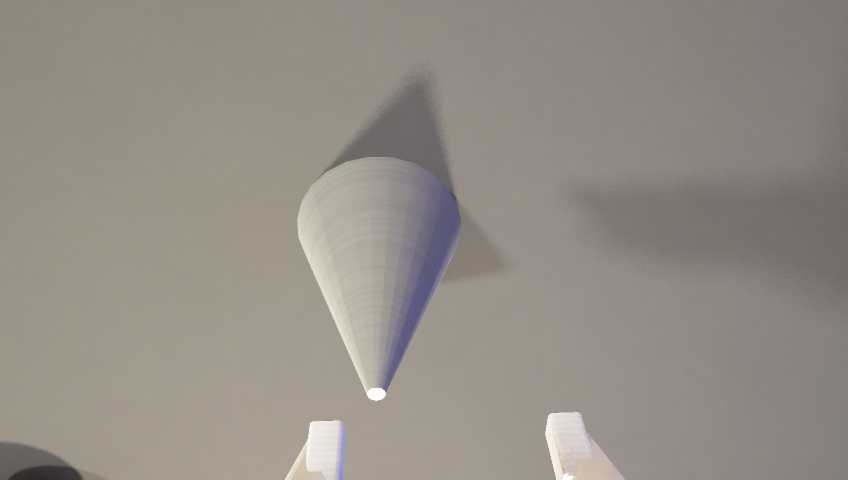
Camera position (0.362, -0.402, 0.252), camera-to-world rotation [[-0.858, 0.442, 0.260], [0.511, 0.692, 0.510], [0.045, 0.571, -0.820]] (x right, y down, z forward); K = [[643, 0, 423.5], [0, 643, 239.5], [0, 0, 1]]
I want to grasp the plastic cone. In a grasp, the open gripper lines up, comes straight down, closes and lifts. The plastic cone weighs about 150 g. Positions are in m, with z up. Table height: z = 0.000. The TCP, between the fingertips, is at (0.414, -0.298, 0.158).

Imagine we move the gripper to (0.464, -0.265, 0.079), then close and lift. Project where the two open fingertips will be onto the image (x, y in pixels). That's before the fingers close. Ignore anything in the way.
(294, 354) and (416, 350)

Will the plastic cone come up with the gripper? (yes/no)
yes
